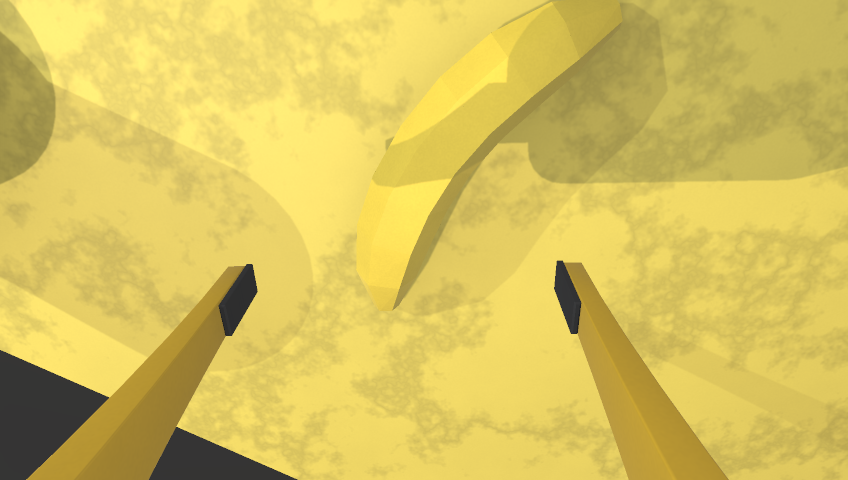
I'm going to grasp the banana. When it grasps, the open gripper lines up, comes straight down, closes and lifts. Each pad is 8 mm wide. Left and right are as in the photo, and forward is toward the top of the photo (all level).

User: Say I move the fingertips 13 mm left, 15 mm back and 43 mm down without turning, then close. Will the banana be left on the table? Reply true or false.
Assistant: true
